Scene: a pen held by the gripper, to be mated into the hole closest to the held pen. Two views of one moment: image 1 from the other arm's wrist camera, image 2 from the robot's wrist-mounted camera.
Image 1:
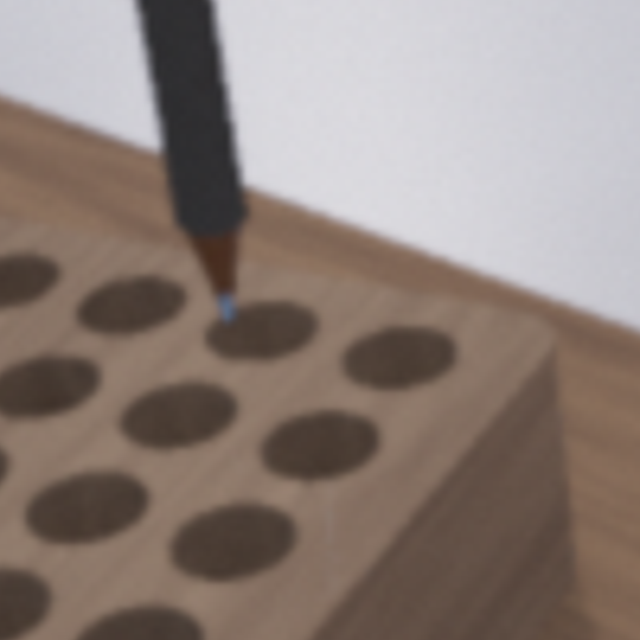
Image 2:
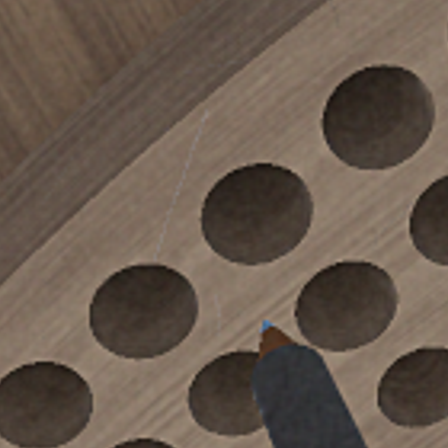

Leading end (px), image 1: [228, 317]
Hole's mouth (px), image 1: [233, 541]
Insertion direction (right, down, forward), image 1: [0.09, 0.78, 0.62]
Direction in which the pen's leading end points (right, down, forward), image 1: [0.06, 0.74, 0.66]
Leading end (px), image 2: [265, 323]
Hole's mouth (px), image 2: [257, 215]
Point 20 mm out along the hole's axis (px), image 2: [287, 284]
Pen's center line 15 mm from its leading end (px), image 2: [294, 389]
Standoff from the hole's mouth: 29.0 mm
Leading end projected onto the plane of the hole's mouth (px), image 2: [224, 216]
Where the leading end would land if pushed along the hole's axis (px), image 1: [269, 530]
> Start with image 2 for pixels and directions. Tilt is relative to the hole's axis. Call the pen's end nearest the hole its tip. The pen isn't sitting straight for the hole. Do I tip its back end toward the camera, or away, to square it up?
Away
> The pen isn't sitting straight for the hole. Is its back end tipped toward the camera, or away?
Toward
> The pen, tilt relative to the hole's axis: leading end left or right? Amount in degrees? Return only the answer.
1° left
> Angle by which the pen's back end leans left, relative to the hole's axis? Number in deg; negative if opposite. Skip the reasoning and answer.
-1
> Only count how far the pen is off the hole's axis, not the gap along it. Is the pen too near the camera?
Yes
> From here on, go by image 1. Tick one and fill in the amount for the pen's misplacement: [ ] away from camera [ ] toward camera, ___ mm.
Away from camera, 0.7 mm
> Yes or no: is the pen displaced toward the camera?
No
